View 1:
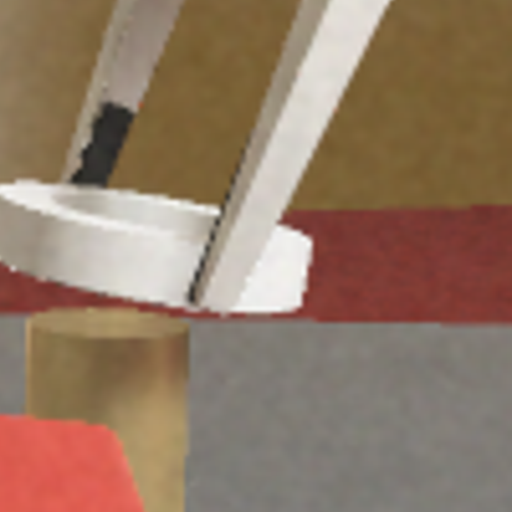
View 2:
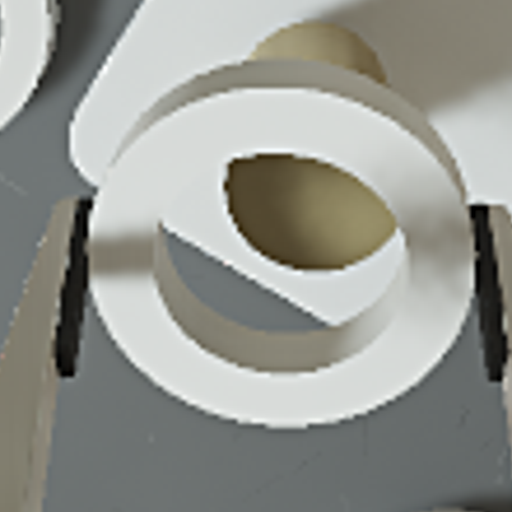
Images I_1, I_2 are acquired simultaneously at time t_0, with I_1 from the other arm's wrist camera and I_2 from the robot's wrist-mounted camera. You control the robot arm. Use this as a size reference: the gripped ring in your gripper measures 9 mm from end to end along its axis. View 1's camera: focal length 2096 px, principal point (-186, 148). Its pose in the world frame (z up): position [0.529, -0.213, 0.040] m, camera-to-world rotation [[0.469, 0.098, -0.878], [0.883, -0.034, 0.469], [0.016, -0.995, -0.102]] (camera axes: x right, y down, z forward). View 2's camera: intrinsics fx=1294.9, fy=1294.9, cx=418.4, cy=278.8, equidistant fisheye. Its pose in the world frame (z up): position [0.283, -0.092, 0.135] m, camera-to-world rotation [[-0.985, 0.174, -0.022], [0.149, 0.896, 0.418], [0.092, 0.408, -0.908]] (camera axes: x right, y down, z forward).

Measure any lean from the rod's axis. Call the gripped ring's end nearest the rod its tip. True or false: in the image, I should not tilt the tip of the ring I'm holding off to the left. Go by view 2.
False
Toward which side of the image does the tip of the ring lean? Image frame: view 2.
Right
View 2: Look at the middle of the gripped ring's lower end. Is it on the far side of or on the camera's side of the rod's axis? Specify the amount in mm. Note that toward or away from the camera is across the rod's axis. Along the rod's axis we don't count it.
3 mm to the far side
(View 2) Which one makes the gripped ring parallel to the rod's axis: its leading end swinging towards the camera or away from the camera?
Away
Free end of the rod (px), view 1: (108, 322)
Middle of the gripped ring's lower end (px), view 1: (141, 275)
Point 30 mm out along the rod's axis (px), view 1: (114, 112)
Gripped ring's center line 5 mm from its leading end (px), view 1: (147, 240)
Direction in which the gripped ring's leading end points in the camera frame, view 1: [-0.15, 0.98, 0.12]
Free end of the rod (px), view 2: (317, 186)
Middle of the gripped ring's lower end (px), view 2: (284, 231)
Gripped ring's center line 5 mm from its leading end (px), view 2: (281, 252)
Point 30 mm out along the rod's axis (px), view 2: (323, 287)
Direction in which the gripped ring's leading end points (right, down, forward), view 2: [-0.03, -0.52, 0.86]
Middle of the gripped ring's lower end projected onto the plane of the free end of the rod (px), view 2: (284, 209)
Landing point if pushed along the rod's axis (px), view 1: (139, 327)
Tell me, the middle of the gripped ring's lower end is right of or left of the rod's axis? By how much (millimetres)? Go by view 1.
4 mm right
